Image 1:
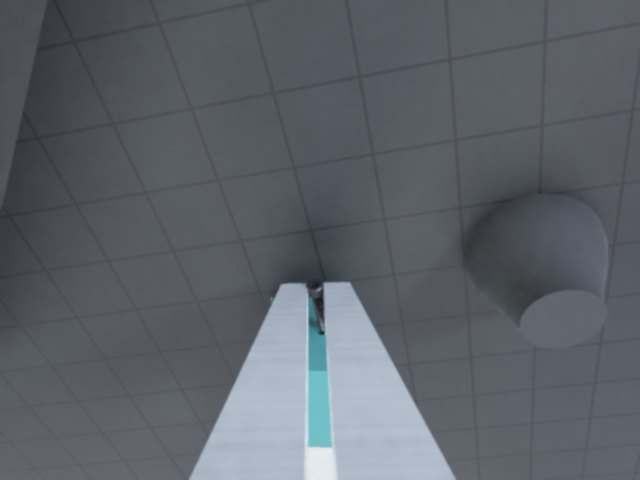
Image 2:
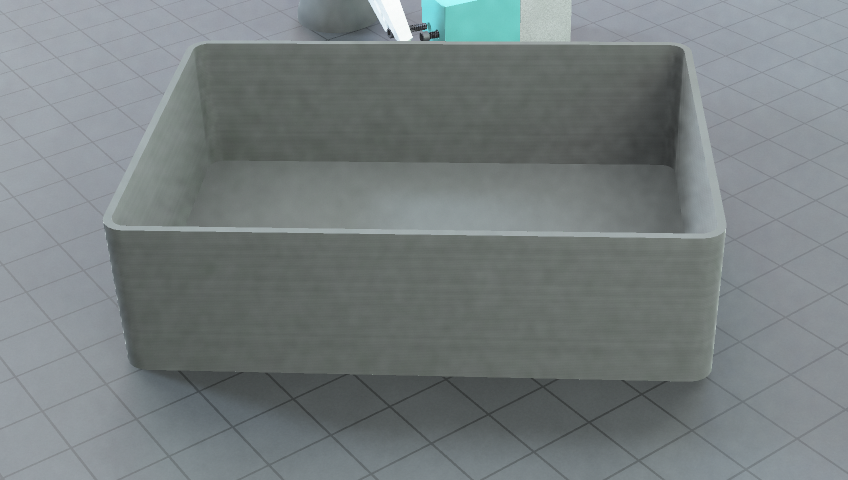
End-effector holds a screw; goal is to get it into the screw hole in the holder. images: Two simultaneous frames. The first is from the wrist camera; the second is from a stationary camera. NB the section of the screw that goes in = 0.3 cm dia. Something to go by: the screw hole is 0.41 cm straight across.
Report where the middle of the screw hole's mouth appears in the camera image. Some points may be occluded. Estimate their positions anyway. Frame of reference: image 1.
[322, 329]

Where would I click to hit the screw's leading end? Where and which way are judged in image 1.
[324, 327]

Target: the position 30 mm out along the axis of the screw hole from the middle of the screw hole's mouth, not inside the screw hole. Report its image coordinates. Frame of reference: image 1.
[320, 247]

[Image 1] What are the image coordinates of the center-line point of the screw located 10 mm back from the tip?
[319, 304]

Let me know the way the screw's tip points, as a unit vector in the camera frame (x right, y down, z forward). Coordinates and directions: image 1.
[0.14, 0.73, 0.67]

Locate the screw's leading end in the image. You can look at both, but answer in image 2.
[425, 26]

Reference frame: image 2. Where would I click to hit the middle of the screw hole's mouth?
[429, 26]

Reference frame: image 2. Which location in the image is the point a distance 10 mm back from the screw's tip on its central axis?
[405, 29]

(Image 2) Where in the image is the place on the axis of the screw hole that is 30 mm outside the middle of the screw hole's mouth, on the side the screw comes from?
[364, 41]

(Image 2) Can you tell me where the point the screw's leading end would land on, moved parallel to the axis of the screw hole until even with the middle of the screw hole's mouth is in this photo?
[428, 25]

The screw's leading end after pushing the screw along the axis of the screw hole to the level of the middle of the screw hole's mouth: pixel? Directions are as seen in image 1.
[324, 330]

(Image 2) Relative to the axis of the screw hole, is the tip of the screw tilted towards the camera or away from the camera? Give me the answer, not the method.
away

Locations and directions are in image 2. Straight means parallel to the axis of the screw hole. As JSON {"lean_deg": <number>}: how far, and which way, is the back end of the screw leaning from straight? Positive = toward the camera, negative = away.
{"lean_deg": 9}

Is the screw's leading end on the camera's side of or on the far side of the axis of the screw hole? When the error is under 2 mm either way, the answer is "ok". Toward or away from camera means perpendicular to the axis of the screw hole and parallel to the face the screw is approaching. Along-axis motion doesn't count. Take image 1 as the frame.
ok

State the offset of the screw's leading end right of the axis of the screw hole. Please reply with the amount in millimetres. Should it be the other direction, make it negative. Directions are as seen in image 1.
0.6

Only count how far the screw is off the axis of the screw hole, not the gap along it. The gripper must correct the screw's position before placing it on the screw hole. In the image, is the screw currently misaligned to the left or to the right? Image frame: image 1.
To the right
